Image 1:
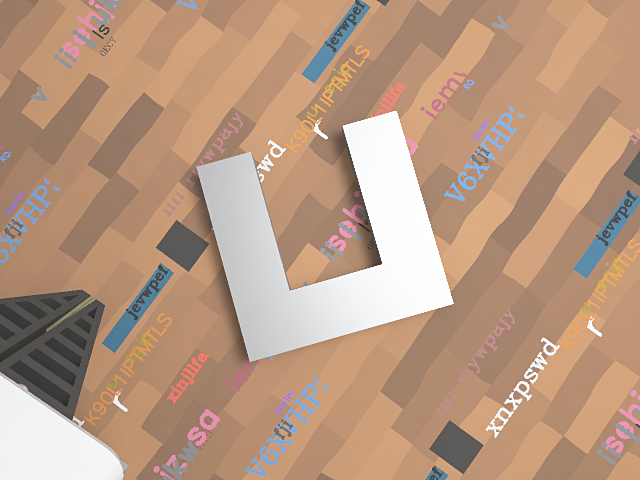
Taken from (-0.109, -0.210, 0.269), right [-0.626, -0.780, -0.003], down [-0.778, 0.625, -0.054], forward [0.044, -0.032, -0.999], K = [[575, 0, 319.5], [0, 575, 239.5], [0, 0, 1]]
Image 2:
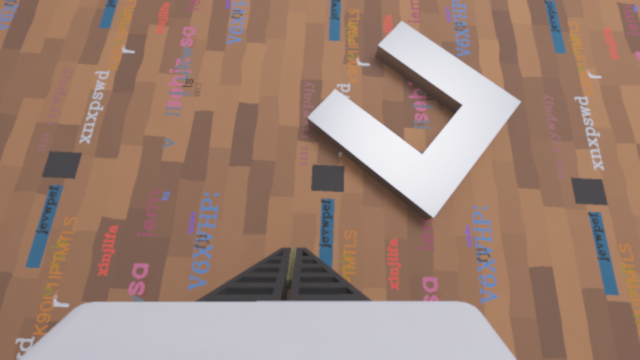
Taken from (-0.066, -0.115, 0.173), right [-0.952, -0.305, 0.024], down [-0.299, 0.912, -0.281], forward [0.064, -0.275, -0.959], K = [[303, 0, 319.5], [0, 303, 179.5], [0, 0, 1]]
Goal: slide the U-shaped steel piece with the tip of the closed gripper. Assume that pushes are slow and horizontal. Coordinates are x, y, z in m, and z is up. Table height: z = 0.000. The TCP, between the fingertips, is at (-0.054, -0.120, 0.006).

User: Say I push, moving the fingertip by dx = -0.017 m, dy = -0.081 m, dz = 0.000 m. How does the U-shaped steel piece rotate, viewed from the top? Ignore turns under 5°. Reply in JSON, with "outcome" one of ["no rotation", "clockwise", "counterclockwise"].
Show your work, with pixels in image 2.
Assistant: The push goes from (293, 251) to (365, 129).
In image 2, it goes mostly up.
The center of mass is at (421, 120).
The push's line passes left of the center of mass.
Pushing up, left of the center of mass, turns it clockwise.
Answer: {"outcome": "clockwise"}

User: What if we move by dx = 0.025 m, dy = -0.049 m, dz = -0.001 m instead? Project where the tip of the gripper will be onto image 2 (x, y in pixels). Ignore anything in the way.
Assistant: (280, 157)
